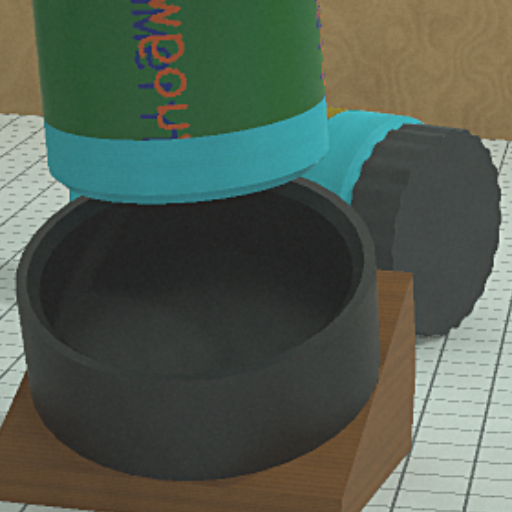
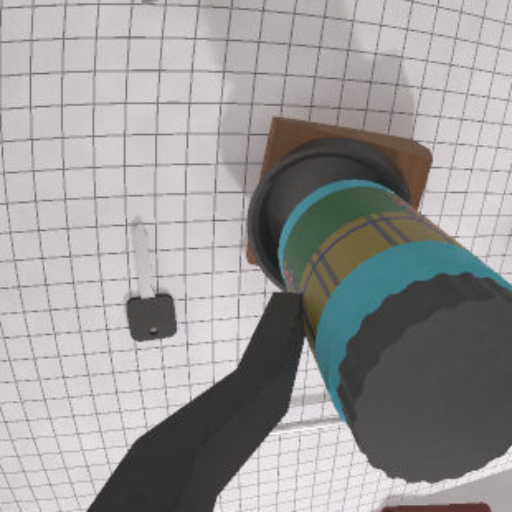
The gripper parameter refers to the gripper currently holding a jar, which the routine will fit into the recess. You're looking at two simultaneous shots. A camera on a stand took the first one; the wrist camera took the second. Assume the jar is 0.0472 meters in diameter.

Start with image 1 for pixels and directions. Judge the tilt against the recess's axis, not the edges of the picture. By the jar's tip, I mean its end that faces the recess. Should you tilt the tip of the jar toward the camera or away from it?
away
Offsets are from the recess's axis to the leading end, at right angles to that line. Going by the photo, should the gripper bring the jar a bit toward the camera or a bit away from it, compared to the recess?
A bit toward the camera, 8 mm.
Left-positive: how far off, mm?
-1 mm
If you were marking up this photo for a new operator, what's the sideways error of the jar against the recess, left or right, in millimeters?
Right, 1 mm
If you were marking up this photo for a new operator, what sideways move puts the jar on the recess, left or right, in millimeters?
Left, 1 mm
